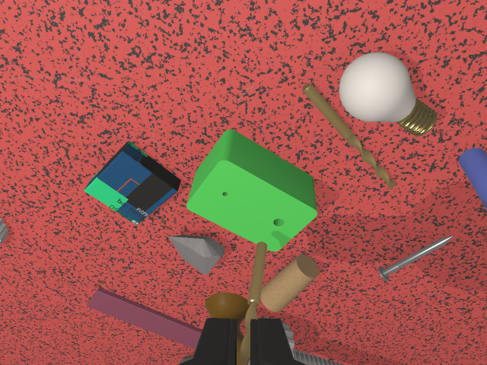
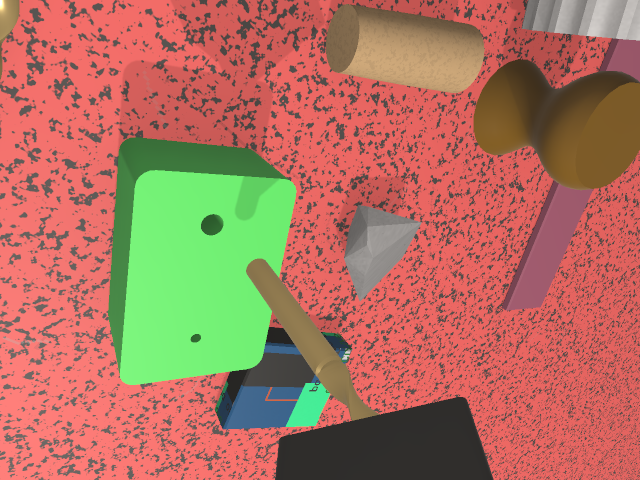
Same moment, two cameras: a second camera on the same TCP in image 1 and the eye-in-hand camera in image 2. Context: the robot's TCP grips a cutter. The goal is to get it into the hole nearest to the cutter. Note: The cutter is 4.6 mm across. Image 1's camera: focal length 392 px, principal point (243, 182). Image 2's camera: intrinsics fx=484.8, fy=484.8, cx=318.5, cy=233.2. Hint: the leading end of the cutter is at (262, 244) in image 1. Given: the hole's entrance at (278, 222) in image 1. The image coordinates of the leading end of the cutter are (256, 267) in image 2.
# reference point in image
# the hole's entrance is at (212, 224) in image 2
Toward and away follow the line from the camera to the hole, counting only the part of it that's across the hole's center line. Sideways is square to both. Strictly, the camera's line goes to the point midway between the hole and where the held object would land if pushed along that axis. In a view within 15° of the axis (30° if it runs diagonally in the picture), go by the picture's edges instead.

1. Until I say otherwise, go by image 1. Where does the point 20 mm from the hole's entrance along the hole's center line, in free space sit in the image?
(278, 256)

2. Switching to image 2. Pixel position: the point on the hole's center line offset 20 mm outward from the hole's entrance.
(243, 270)

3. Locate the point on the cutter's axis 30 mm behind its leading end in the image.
(329, 368)

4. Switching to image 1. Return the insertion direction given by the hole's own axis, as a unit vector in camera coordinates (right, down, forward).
[0.07, -0.62, 0.78]

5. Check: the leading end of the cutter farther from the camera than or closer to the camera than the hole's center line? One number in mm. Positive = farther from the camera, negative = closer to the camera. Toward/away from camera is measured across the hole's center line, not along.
+2.9

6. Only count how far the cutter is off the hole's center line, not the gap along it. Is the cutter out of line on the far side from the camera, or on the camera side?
On the far side from the camera, 2.9 mm.

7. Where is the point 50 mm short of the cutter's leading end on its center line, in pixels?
(246, 354)

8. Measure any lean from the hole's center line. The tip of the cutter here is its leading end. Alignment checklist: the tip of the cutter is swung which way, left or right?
right

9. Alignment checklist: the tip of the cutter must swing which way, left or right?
left

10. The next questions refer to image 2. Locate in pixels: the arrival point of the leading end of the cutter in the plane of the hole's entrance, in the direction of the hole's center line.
(238, 243)

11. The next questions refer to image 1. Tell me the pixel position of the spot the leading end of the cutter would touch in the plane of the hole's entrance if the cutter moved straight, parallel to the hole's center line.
(263, 226)

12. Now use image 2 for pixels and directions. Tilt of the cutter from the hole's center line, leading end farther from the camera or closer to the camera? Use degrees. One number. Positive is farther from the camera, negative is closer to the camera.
-4

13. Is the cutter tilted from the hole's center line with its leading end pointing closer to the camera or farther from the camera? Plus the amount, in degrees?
closer, 4°
